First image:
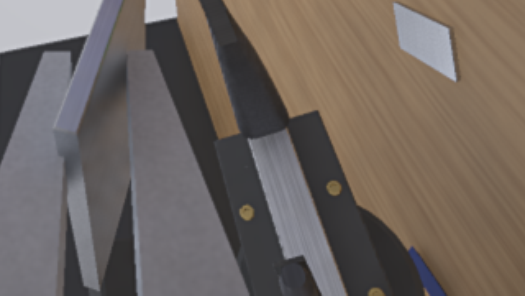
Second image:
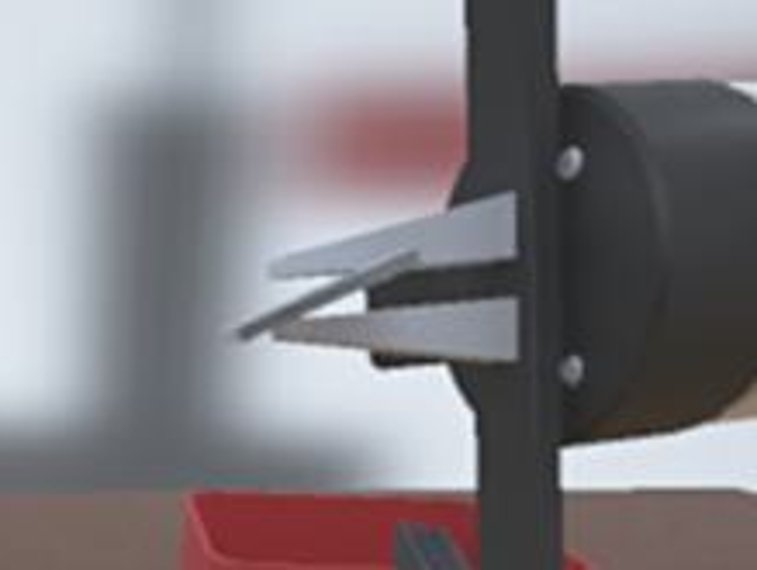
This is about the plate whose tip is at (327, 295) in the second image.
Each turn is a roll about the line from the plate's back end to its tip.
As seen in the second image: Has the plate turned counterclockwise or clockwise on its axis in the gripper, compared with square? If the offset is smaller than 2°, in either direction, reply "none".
Counterclockwise
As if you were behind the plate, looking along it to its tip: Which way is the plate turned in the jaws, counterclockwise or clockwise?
Clockwise
